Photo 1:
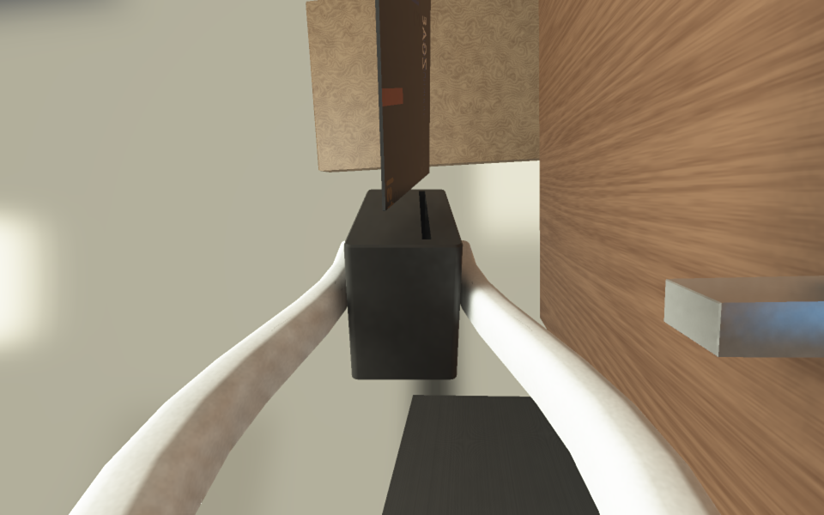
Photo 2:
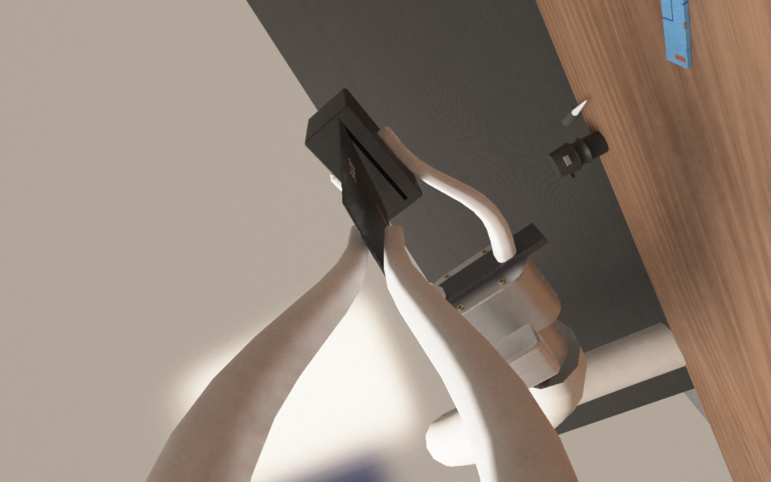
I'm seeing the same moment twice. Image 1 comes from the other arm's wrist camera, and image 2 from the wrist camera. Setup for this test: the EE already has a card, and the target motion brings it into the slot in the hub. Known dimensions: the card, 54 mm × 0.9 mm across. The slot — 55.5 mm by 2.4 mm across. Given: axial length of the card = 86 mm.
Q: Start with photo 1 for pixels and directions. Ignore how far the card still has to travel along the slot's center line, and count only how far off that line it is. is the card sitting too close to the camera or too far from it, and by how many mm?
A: too far from the camera, 4.6 mm
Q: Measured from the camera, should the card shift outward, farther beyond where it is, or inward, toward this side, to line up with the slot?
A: Inward
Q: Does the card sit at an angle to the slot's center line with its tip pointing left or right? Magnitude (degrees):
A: 0°
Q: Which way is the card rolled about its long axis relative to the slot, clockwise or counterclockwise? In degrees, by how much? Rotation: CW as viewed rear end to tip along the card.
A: 14° clockwise
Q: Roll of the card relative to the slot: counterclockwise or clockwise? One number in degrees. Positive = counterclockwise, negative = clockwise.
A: -14
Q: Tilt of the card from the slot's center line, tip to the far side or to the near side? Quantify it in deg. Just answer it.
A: 0°
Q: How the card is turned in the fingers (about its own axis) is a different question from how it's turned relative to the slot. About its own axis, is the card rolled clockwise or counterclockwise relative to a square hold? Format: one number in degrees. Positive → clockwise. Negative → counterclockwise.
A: -25
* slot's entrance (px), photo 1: x=423, y=210
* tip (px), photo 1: x=410, y=189
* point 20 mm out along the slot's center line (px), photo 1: x=424, y=144
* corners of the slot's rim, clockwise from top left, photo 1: x=418, y=191, x=425, y=191, x=431, y=239, x=422, y=239
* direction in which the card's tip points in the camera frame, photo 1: [0.01, 0.93, 0.37]
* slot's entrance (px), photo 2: x=374, y=163
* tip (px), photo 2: x=363, y=166
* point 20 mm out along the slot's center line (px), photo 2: x=379, y=179
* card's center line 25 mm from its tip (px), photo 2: x=367, y=187
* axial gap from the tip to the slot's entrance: 5.7 mm
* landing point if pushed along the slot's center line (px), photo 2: x=362, y=162
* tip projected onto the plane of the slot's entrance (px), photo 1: x=410, y=206
